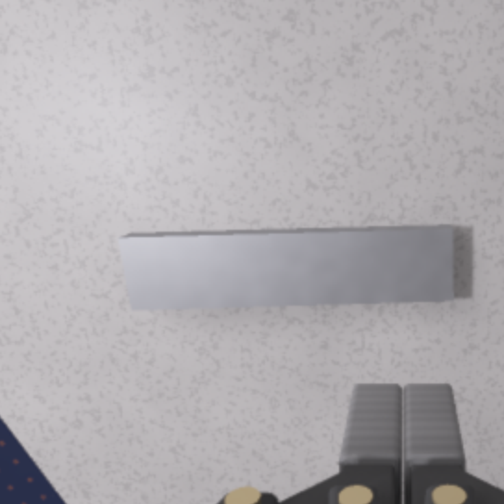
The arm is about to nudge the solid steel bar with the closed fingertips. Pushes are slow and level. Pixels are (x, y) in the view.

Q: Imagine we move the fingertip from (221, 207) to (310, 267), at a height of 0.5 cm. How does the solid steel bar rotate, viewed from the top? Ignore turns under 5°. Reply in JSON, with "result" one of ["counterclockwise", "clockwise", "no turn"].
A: {"result": "no turn"}
